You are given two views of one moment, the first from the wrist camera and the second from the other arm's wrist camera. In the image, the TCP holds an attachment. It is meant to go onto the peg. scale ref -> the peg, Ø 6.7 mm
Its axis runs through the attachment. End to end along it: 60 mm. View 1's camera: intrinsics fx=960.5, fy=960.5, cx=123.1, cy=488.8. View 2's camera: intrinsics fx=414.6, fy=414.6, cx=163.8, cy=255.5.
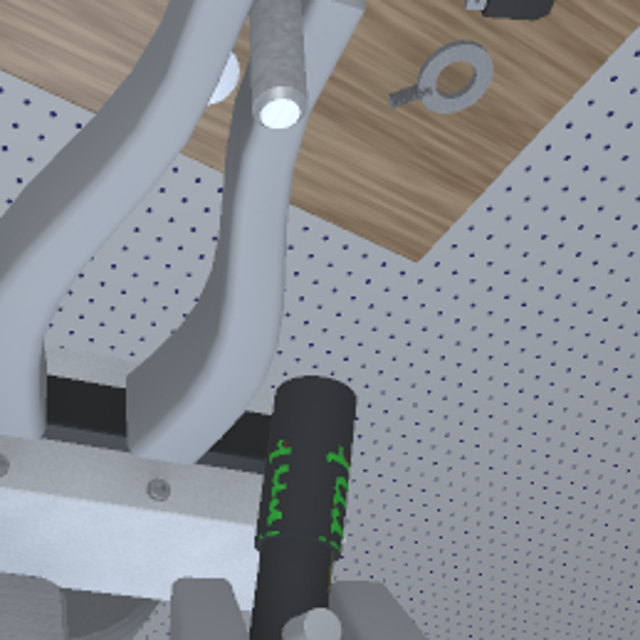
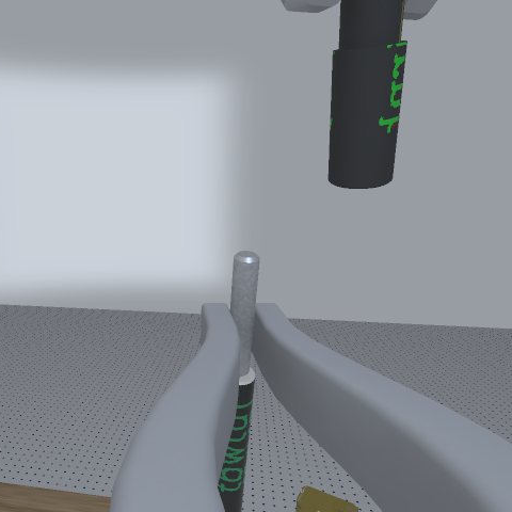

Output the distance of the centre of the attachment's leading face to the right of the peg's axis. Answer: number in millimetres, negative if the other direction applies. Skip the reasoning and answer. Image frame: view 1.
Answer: 2.5
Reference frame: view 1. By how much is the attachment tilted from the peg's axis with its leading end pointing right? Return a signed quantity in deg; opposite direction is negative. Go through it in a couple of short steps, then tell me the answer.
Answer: Leading end at (316, 395)
30 mm back along its center line: (290, 607)
If it were straight, that would be at (329, 609)
The difference has a component of 38.5 px left
At about 8.3 px/mm, that's 38.5 / 8.3 = 4.6 mm
Its tail end leans asin(4.6 / 30) = 9° that way, so its leading end points right
Final answer: 9
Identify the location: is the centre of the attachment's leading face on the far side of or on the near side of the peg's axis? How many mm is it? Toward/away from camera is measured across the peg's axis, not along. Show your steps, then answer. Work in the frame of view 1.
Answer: View 1: leading end at (316, 395), peg at (280, 114)
View 2: leading end at (359, 179), peg at (247, 254)
Let g be the gap along the axis, d the offset away from view 1's camera, and s the offset to the right in view 1
s ≈ 2.5 mm
In view 1 it looks 35.9 mm out along the axis: 0.7 g + 0.71 d - 0.01 s = 35.9
In view 2 it looks 15.4 mm out along the axis: 0.93 g - 0.28 d + 0.24 s = 15.4
Solving: g = 24.0 mm, d = 26.9 mm
Final answer: 26.9 mm to the far side
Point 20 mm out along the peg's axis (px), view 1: (286, 247)
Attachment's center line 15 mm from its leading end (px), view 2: (365, 94)
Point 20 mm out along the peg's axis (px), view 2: (253, 176)
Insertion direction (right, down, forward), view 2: [0.00, 0.92, 0.38]
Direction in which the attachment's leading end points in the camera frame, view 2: [0.14, 0.89, 0.44]
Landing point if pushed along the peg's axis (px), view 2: (338, 294)
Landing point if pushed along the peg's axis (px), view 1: (307, 251)
